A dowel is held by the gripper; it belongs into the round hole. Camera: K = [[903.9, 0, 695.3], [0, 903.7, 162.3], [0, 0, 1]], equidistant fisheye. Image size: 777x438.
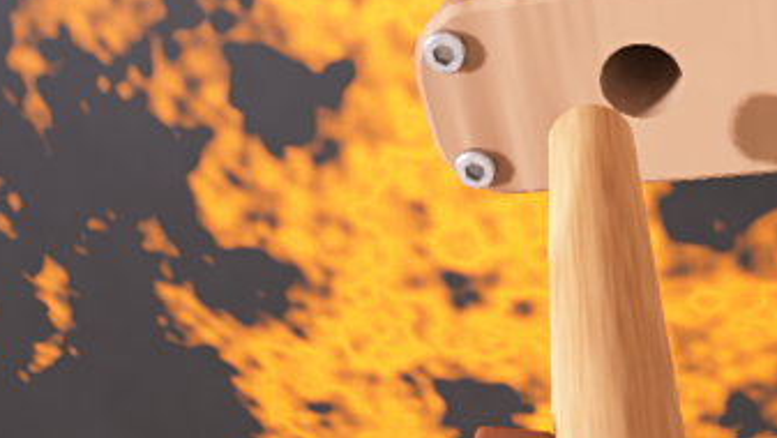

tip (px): [591, 142]
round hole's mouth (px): [641, 81]
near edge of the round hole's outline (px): [649, 44]
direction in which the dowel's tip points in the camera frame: [-0.14, -0.51, 0.85]
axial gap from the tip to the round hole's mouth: 11.8 mm
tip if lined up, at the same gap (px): [633, 130]
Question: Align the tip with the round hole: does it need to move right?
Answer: yes
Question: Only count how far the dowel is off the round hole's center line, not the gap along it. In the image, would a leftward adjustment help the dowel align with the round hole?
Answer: No
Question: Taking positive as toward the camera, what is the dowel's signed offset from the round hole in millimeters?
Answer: -2.4 mm
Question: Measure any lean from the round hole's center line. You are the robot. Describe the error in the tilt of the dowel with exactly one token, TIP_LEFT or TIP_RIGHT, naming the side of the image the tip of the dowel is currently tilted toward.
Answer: TIP_LEFT
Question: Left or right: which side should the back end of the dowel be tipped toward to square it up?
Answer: Left
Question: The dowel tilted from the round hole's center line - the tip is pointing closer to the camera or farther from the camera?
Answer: farther
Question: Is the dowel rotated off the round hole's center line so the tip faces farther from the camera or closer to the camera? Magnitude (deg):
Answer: farther, 2°
